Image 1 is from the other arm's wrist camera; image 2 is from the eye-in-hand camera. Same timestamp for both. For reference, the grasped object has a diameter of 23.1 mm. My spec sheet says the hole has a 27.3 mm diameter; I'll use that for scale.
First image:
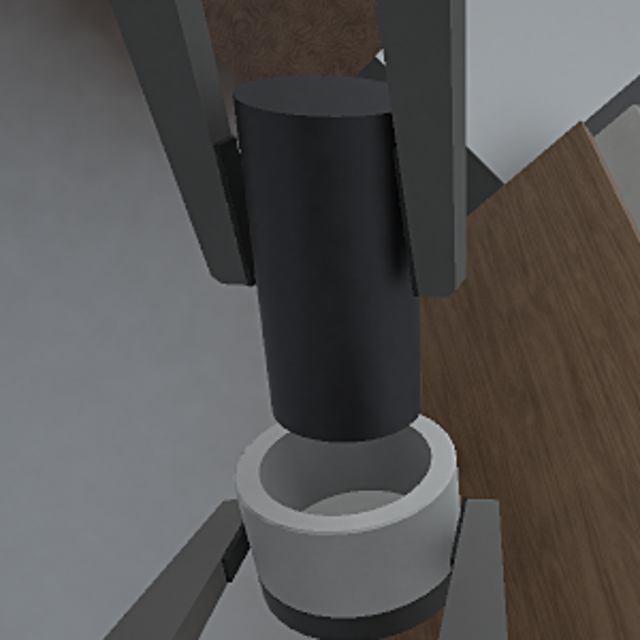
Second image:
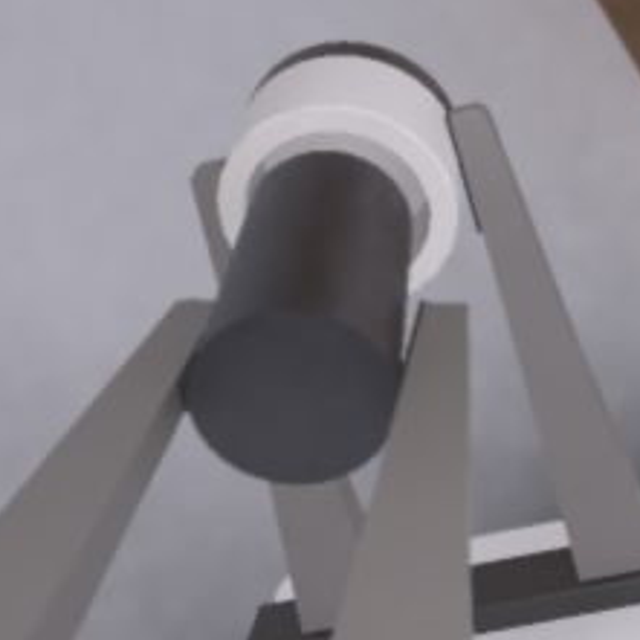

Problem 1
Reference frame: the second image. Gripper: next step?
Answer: Swing the grasped object's tail end 5.5° away from the viewer, pivoting on its leading end. Shift the grasped object 3.1 mm away from the viewer. Then push it straight in.

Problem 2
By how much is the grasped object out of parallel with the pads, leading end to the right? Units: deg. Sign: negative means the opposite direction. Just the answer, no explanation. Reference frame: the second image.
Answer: -6.1

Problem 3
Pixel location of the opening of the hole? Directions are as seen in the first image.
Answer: [346, 461]

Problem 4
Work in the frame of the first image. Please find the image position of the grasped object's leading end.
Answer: [348, 404]

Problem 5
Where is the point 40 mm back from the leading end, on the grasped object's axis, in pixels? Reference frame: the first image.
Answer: [329, 141]

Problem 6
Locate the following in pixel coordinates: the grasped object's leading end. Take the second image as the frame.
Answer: [330, 226]

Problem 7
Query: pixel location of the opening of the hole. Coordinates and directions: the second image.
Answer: [338, 214]

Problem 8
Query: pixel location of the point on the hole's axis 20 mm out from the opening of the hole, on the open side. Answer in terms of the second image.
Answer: [322, 287]

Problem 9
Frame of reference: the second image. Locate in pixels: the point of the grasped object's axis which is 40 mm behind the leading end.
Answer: [299, 373]

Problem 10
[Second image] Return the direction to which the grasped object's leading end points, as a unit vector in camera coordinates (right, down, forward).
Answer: [-0.11, -0.49, 0.87]

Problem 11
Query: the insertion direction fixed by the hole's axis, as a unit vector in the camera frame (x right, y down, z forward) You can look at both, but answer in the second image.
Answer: [-0.07, -0.56, 0.82]

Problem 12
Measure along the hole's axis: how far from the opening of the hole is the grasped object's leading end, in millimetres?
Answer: 8.9 mm

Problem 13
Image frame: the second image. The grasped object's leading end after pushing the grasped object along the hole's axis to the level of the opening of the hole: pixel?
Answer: [337, 195]

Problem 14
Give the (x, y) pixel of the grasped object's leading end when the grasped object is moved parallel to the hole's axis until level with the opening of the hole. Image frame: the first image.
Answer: [355, 450]
